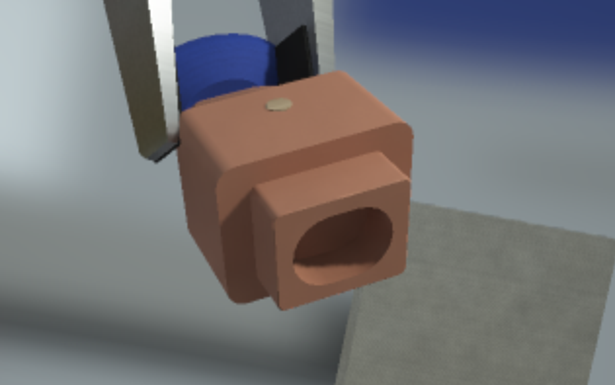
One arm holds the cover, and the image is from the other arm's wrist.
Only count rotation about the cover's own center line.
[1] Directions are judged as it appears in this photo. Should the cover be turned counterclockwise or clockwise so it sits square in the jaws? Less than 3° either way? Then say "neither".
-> Clockwise
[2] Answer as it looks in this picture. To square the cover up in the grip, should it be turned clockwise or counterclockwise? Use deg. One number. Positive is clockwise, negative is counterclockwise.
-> 29
